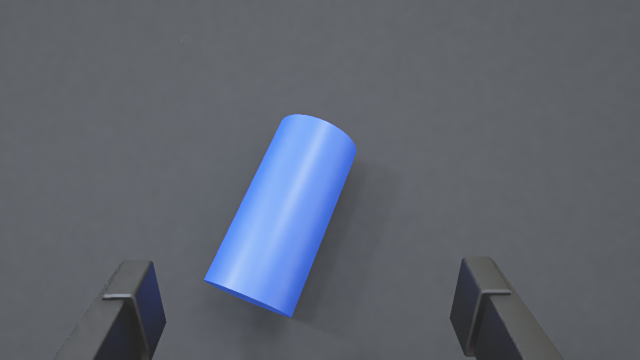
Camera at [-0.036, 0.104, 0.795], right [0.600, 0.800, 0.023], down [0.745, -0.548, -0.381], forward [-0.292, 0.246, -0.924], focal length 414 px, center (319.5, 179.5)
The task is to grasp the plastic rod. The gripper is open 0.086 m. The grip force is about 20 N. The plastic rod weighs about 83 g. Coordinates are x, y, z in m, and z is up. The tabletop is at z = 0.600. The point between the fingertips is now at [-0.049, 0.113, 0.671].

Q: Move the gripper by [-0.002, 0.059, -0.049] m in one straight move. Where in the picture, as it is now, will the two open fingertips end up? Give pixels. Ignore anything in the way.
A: [316, 220] and [512, 219]

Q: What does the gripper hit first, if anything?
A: The plastic rod
